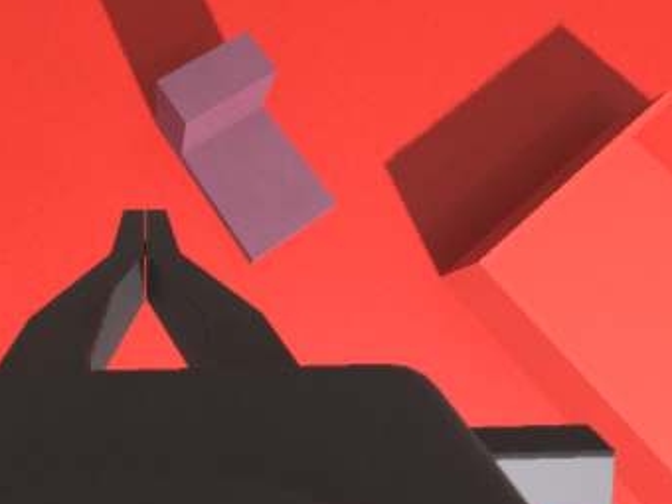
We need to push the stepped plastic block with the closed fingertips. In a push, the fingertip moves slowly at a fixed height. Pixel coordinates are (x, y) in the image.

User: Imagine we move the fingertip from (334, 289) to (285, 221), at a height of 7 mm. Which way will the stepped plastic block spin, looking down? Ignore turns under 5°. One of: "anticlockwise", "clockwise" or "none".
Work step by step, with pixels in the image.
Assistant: In the image, it goes mostly up.
The center of mass is at (227, 126). Projected to the push's height, it's at (224, 135).
The push's line passes through the center of mass.
Pushing up, through the center of mass, slides it with almost no turn.
Answer: none
